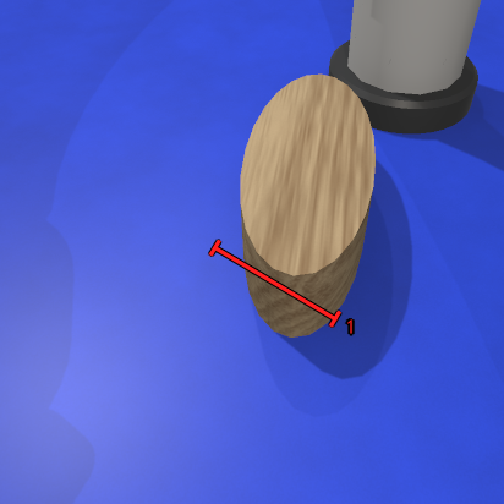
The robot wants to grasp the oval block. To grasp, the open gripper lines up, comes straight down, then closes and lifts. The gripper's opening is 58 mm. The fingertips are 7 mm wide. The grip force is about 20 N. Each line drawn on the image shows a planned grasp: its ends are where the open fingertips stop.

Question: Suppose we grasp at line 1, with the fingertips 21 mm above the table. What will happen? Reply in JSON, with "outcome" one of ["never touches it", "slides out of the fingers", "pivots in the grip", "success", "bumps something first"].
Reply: {"outcome": "slides out of the fingers"}
